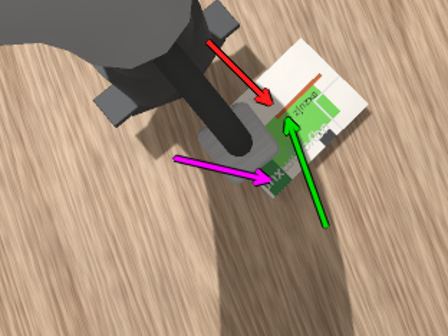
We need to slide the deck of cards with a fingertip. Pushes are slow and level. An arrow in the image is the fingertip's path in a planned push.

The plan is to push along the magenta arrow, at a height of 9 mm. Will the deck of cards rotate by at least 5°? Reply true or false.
true

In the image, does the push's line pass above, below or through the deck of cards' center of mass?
Below it

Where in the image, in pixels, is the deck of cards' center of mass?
[286, 119]

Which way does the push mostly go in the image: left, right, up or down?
right

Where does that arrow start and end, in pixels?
From [175, 158] to [267, 179]
